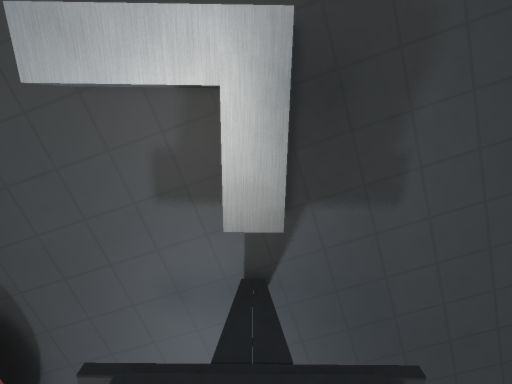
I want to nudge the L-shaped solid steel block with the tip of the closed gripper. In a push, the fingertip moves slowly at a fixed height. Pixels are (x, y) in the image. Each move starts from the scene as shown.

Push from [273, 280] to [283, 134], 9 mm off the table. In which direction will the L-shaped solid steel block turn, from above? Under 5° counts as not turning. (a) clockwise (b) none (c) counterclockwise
c

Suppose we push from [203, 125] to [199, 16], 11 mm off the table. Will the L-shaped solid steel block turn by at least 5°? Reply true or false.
false

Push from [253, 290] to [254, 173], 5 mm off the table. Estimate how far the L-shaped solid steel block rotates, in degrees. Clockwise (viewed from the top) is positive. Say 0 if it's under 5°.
-7
